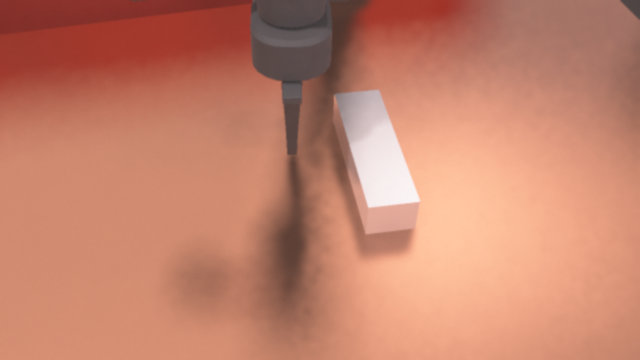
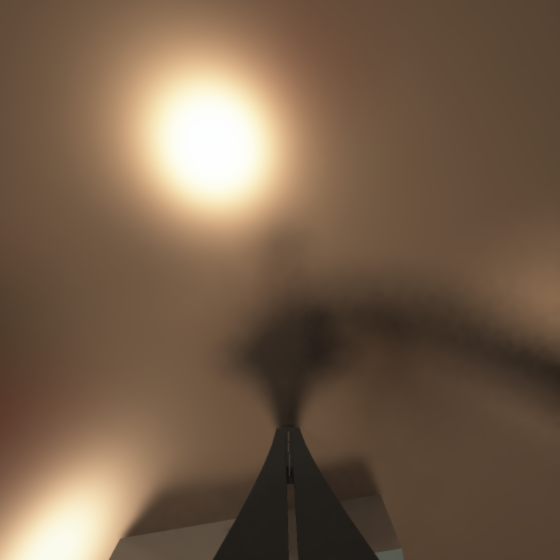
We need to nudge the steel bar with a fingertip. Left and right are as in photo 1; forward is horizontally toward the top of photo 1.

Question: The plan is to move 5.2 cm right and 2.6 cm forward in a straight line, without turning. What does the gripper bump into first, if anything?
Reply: The steel bar
